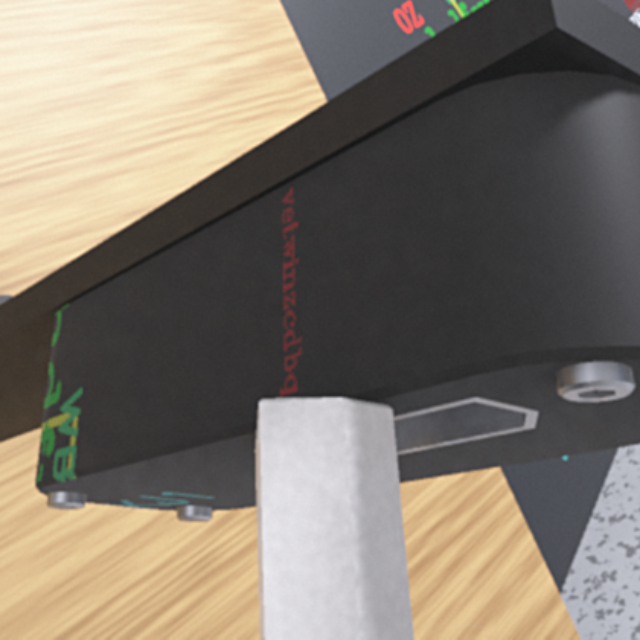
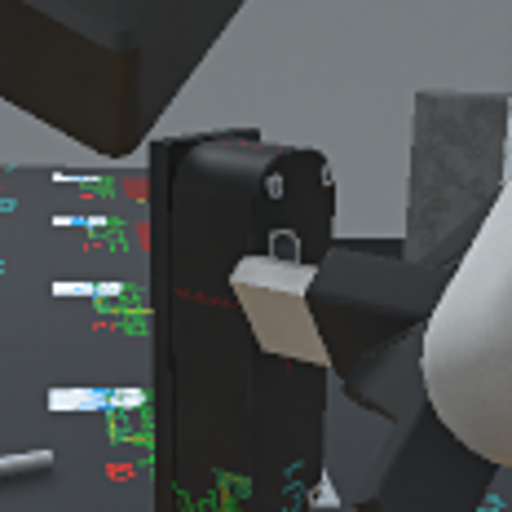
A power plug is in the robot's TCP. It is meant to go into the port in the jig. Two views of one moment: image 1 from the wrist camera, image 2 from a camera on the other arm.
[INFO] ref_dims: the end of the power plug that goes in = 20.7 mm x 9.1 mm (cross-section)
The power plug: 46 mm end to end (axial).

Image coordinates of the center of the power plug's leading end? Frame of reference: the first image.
(317, 424)

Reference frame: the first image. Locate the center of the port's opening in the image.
(412, 433)

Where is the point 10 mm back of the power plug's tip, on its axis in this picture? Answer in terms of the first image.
(325, 576)

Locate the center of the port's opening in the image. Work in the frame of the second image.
(283, 286)

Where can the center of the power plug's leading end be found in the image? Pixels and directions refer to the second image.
(257, 298)

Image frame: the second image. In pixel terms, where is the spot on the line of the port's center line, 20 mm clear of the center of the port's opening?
(369, 304)

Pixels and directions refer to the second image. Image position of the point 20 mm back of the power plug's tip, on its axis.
(346, 317)

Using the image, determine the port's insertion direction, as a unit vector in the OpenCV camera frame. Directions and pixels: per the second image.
[-0.83, -0.26, 0.50]

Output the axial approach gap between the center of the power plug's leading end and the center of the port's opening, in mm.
1

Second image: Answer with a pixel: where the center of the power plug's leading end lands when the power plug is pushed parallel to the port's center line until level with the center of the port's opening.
(254, 298)

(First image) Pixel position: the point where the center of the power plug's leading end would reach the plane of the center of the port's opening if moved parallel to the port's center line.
(317, 417)

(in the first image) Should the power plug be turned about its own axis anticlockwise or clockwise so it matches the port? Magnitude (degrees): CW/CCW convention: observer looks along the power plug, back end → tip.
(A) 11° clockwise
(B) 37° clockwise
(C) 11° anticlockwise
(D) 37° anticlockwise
B

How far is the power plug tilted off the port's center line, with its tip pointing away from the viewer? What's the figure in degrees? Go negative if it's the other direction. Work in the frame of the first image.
-2

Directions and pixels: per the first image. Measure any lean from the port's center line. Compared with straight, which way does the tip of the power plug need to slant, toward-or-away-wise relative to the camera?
Away from the camera

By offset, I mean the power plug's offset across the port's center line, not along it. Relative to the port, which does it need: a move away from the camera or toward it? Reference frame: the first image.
away

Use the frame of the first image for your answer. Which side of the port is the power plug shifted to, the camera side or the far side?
The camera side, 6 mm.

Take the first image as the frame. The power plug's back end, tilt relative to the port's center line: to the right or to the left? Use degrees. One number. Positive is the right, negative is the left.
1

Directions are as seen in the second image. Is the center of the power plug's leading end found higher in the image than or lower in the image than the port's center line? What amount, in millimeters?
3 mm lower
